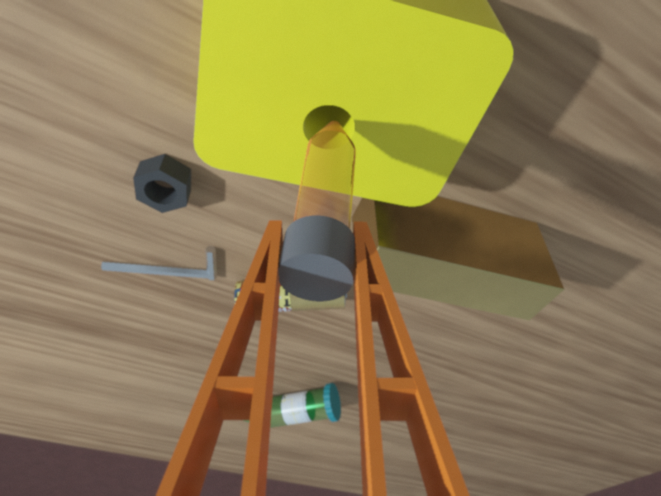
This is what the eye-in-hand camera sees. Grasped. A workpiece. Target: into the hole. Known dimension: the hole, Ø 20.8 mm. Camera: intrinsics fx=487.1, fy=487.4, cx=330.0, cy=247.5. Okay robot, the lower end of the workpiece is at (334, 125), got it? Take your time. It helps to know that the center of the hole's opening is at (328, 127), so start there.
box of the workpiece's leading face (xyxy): [328, 120, 340, 130]
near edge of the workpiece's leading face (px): (334, 120)
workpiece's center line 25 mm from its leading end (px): (329, 166)
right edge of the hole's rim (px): (354, 127)
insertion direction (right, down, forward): [-0.01, -0.74, 0.68]
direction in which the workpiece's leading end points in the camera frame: [0.08, -0.74, 0.67]
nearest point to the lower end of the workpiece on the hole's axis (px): (328, 136)
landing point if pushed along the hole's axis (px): (334, 117)
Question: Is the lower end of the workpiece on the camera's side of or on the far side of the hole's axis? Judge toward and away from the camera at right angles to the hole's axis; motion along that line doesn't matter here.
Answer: camera's side
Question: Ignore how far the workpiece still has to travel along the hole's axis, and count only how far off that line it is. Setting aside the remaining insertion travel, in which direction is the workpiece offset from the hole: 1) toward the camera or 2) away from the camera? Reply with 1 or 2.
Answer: 1
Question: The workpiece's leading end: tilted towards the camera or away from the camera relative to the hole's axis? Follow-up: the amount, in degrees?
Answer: 0°
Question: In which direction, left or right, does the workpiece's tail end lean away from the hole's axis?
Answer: left
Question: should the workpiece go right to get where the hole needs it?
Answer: no
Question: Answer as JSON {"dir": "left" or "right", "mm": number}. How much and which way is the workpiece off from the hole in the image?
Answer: {"dir": "right", "mm": 2}
